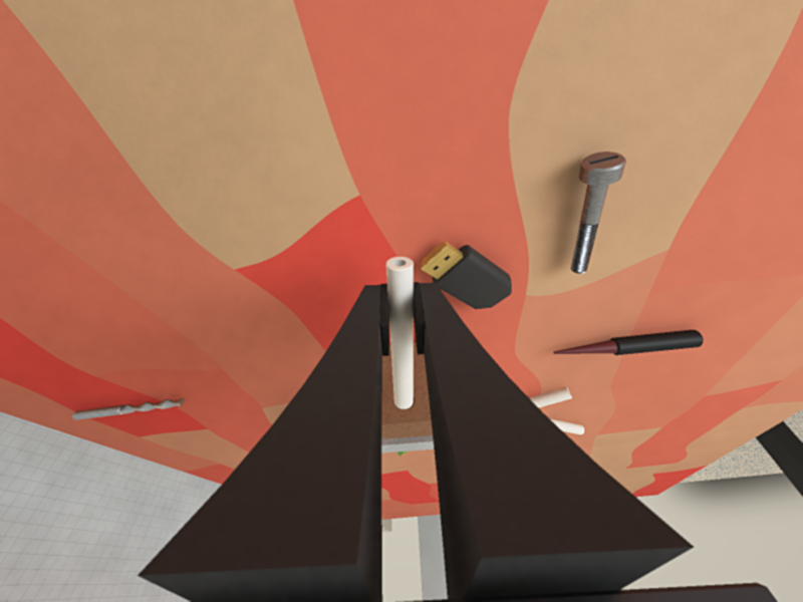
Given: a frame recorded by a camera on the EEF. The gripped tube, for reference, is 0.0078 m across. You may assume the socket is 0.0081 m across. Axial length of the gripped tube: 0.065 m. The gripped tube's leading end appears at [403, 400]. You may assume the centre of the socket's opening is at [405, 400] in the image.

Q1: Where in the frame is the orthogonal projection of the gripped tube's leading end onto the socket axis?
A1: [403, 388]
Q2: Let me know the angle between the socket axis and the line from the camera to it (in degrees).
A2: 25
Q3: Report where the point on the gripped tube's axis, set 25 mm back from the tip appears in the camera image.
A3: [402, 359]
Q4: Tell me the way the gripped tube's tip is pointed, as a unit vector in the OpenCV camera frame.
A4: [0.02, 0.80, 0.60]
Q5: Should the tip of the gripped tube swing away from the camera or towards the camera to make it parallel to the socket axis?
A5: Away
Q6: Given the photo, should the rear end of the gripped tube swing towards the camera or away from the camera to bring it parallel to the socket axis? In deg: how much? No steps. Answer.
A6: 9 degrees towards
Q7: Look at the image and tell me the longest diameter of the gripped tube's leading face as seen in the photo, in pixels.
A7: 19
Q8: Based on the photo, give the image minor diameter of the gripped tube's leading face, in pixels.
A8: 16
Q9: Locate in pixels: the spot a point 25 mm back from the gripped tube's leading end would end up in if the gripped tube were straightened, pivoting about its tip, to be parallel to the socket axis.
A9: [396, 370]
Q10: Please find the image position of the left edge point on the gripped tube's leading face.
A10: [394, 402]
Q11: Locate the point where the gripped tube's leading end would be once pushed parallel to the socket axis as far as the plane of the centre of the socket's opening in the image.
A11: [406, 411]
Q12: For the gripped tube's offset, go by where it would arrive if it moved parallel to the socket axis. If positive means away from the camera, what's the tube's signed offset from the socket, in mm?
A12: -5.4 mm
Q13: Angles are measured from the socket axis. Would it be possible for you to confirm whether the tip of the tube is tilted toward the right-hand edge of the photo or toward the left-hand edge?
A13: It is tilted toward the left-hand edge.
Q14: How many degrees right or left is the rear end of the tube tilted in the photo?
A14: 7° right.
